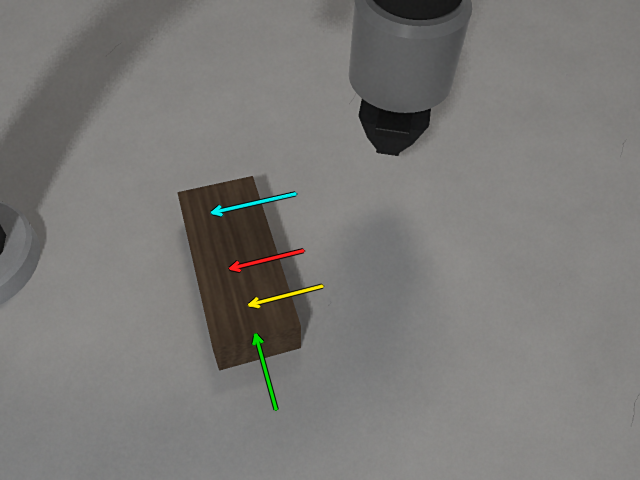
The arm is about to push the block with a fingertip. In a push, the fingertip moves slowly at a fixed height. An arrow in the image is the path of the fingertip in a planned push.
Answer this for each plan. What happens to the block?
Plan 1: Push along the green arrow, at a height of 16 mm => It slides along with almost no turn.
